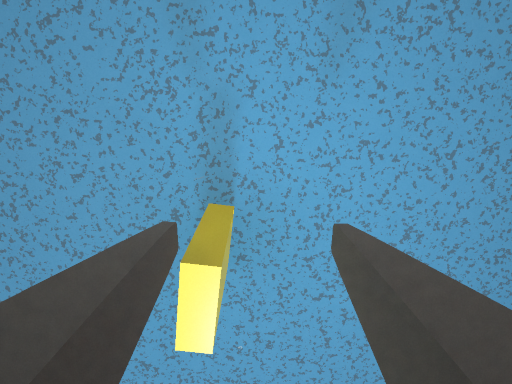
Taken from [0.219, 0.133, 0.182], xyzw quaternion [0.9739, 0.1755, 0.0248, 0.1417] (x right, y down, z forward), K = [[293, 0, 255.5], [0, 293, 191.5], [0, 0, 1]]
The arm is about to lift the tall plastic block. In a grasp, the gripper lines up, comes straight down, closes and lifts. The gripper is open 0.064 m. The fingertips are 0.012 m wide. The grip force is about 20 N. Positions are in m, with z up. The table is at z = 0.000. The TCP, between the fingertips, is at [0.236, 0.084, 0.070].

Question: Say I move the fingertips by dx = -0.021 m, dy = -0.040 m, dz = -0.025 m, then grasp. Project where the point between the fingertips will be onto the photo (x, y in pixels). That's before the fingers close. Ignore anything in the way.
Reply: [191, 268]

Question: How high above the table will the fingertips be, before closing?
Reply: 0.046 m

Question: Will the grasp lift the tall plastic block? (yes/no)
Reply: yes
